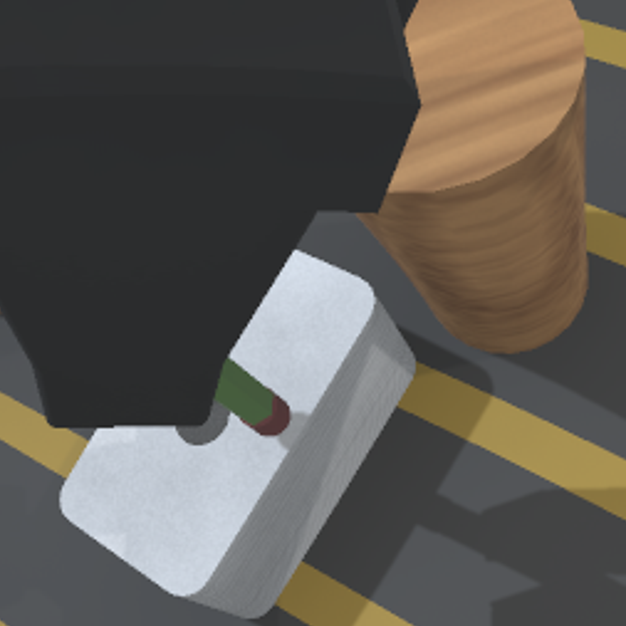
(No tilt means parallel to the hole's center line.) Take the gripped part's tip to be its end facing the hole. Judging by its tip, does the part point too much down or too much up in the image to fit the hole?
up
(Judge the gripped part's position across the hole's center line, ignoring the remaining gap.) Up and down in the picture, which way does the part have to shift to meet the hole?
Up
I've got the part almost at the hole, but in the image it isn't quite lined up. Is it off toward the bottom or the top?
bottom
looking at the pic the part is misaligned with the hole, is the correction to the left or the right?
to the left
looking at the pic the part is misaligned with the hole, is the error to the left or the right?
to the right
